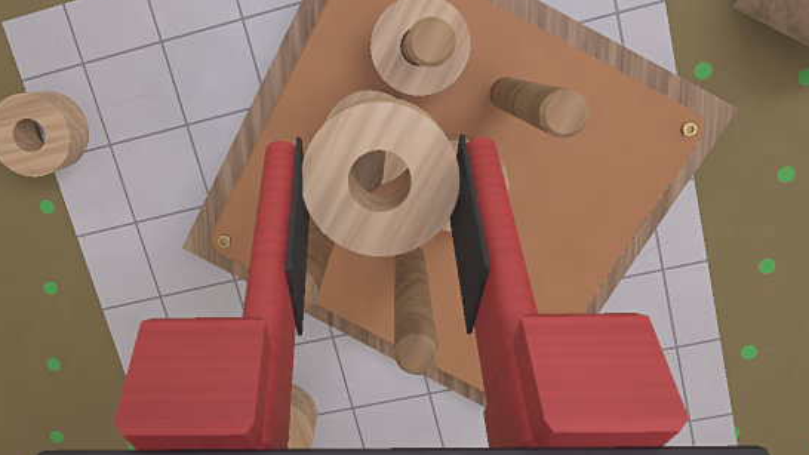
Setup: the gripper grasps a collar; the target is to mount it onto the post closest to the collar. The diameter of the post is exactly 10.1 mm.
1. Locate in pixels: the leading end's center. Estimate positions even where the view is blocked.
(381, 167)

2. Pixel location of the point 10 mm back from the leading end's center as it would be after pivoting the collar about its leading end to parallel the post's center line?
(379, 177)

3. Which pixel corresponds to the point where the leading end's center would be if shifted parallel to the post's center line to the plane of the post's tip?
(381, 163)

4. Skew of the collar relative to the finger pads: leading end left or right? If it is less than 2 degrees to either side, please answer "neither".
right

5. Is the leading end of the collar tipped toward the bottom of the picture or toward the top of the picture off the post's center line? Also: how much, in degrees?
0 degrees

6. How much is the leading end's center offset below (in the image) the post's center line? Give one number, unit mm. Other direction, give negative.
-2

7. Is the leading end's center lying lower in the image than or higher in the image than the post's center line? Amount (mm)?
higher, 2 mm

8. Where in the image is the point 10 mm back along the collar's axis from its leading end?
(379, 177)

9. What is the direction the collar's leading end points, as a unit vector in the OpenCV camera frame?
[0.08, -0.19, 0.98]

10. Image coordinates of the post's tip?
(359, 173)

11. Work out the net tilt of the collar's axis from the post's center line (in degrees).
0 degrees
